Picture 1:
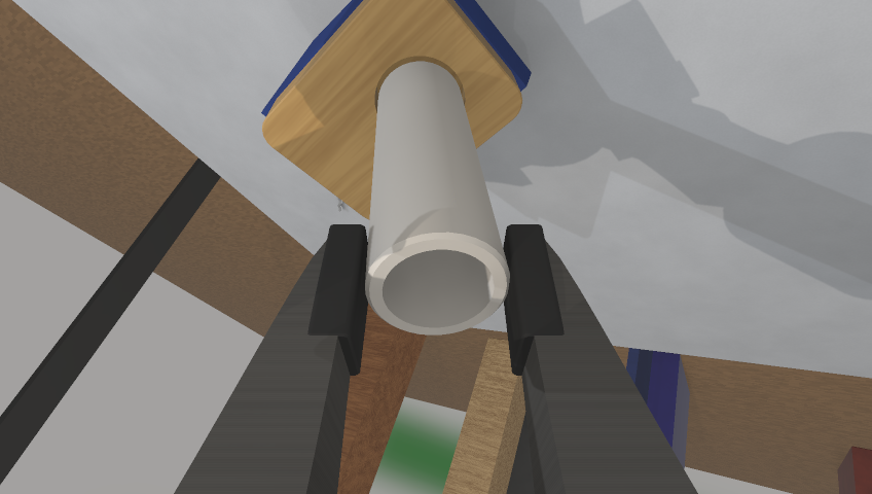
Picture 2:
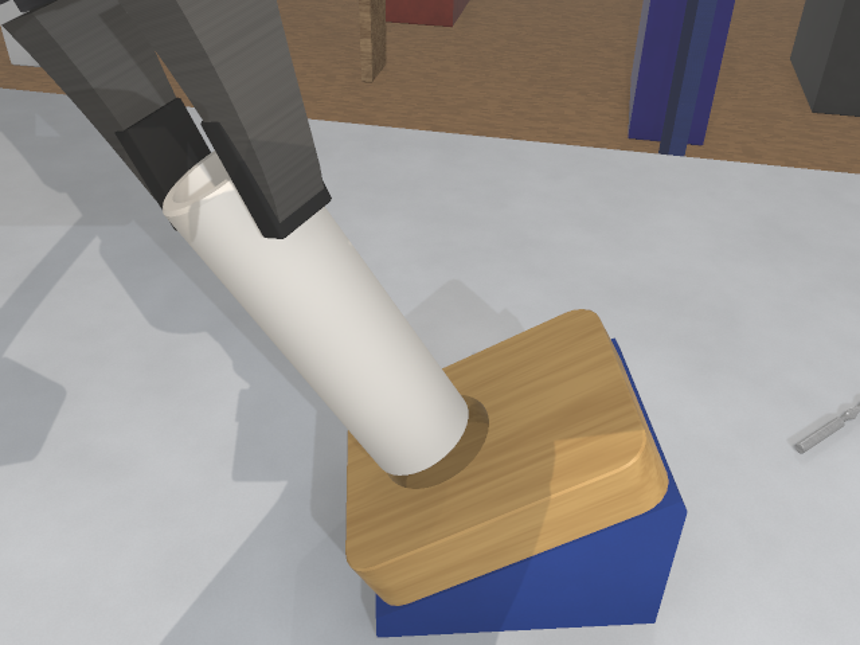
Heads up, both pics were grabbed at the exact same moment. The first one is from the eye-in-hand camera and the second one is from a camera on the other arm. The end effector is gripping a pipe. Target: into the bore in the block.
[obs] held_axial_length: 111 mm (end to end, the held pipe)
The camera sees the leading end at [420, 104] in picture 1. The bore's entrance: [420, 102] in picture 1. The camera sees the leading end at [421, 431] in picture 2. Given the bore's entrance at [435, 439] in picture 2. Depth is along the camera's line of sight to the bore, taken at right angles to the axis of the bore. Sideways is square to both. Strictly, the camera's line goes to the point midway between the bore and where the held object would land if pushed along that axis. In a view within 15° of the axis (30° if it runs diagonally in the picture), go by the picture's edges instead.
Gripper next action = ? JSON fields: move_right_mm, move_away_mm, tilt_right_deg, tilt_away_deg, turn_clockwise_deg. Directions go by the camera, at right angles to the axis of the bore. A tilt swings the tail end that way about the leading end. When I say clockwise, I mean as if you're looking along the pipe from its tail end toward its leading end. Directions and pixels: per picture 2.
{"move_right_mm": 2.3, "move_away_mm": 1.0, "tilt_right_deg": 1, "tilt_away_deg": -2, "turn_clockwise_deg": 0}
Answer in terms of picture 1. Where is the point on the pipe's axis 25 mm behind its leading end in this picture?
[422, 130]
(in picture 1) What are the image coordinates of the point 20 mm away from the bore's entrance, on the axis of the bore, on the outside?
[420, 122]
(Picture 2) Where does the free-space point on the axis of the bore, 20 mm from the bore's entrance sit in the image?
[407, 402]
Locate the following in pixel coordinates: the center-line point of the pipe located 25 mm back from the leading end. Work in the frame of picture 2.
[382, 382]
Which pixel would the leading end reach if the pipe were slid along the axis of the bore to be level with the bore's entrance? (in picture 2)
[431, 445]
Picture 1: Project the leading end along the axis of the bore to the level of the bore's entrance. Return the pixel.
[420, 96]
